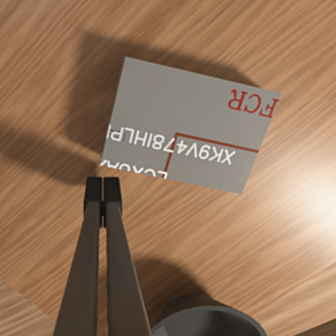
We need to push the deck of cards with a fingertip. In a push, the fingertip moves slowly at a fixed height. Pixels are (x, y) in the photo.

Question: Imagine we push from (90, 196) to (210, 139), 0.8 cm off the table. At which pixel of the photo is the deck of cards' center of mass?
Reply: (183, 126)

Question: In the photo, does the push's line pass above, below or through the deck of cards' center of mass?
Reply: Below it

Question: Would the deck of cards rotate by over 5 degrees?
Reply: Yes.
